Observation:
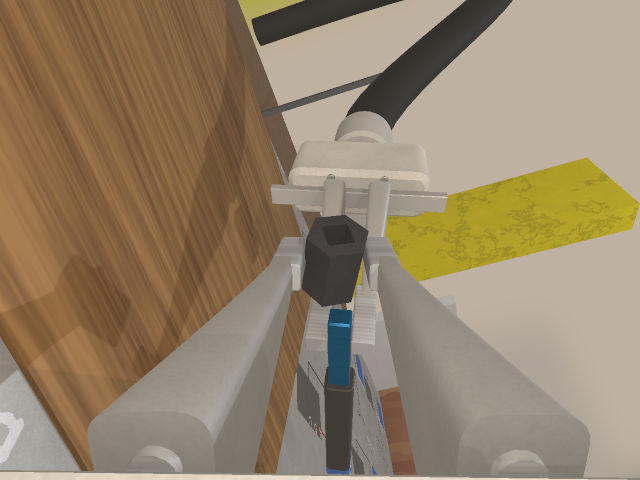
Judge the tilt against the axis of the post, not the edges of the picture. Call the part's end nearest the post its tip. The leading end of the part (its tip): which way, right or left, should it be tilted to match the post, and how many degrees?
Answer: Right, 7°

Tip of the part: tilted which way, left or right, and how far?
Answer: 7° to the left

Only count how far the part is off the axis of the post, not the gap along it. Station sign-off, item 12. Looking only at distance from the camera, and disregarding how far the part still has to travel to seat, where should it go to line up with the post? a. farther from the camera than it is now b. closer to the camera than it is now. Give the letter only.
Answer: b

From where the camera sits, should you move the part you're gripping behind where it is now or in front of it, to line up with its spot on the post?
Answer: In front

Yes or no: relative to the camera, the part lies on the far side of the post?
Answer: Yes

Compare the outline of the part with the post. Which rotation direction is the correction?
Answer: Clockwise

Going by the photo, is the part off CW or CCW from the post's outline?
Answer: It's off 23° CCW.

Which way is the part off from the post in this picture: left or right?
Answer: left

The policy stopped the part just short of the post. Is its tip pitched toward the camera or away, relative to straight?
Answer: Its tip is pitched away from the camera.

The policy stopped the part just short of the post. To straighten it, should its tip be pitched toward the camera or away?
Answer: Its tip should be pitched toward the camera.
